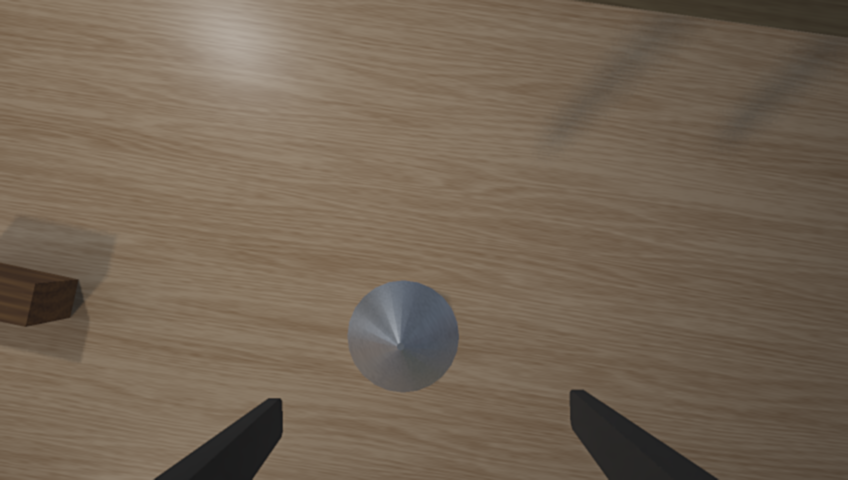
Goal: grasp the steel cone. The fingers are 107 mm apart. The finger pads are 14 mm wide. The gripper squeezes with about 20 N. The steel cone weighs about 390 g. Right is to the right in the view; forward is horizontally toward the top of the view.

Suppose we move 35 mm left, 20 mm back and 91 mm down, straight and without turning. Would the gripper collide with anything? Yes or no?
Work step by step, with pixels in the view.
Path of the gripper's tip: (425, 411) to (367, 383)
Height above the table: 137 mm to 46 mm
Nothing is in the way.
Answer: No

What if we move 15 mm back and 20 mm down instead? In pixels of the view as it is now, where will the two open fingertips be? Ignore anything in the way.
(299, 432) and (553, 425)

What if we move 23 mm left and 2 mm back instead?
(221, 419) and (507, 412)

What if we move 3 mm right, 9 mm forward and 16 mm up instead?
(276, 409) and (596, 400)
